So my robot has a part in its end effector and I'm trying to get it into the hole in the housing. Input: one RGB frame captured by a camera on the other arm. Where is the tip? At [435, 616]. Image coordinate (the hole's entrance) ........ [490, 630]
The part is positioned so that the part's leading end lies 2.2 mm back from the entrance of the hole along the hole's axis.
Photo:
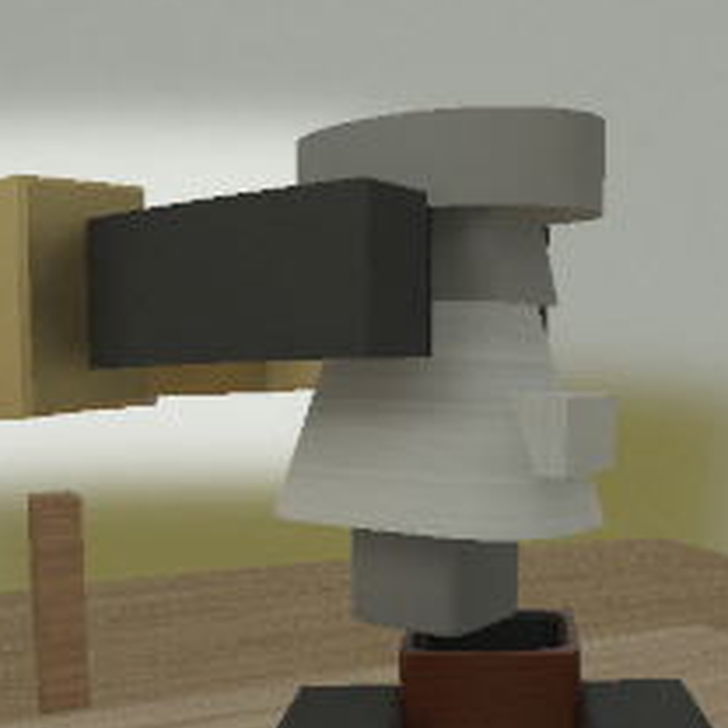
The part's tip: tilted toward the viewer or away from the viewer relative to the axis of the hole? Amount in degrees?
0°
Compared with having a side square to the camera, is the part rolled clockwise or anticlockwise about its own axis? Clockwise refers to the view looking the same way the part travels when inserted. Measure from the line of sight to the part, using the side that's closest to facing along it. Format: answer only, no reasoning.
Clockwise
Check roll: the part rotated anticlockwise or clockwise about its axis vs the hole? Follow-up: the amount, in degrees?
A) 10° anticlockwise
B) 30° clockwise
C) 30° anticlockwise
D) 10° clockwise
B
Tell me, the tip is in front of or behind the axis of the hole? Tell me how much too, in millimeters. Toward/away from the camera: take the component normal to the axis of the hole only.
0 mm
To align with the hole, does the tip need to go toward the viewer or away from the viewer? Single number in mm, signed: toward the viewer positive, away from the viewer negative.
0
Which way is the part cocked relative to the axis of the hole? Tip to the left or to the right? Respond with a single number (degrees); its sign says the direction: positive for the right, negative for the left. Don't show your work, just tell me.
-2
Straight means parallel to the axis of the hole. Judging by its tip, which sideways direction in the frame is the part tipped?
Left
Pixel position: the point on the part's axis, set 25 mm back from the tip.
[437, 430]
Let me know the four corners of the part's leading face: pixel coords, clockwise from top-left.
[349, 619], [419, 597], [519, 613], [454, 638]
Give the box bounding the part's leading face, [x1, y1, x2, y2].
[349, 597, 519, 638]
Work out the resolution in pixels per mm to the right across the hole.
7.4
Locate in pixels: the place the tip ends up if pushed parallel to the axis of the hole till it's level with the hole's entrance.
[436, 632]
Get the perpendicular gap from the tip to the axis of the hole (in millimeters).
7
